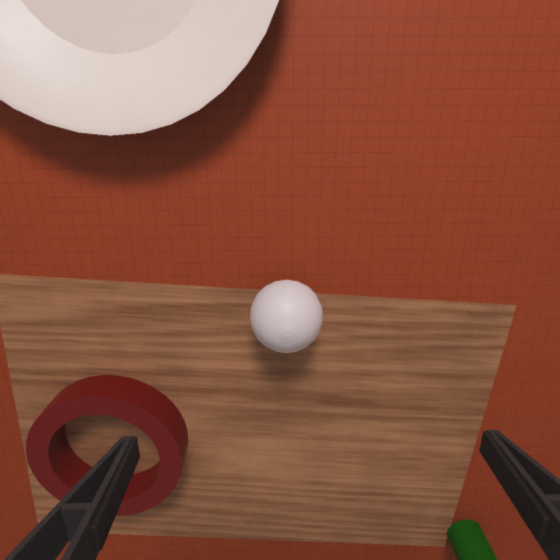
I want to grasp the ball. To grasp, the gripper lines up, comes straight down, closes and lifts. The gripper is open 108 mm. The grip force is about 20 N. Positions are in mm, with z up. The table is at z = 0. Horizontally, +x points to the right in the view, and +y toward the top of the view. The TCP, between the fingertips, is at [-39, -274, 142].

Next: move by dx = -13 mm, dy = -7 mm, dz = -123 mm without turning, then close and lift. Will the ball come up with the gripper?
Yes.

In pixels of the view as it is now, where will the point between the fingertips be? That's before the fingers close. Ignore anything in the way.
[271, 305]

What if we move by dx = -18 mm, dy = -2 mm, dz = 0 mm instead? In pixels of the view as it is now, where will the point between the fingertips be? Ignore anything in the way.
[252, 450]

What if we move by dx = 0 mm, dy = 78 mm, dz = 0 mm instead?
[318, 192]

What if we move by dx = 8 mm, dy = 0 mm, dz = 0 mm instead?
[335, 443]

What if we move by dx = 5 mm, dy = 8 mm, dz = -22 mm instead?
[319, 380]
